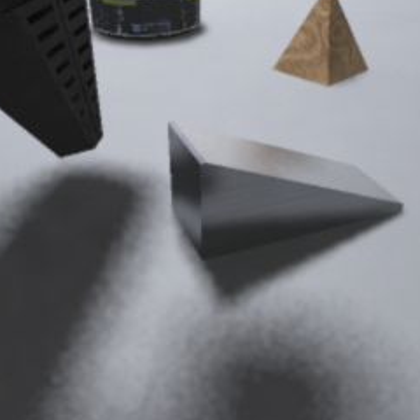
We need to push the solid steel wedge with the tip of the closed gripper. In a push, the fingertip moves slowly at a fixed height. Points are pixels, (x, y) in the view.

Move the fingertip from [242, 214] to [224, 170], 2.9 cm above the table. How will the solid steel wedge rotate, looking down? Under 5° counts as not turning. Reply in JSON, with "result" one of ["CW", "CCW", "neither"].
{"result": "CW"}

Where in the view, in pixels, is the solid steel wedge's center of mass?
[261, 188]

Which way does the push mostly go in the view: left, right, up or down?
up
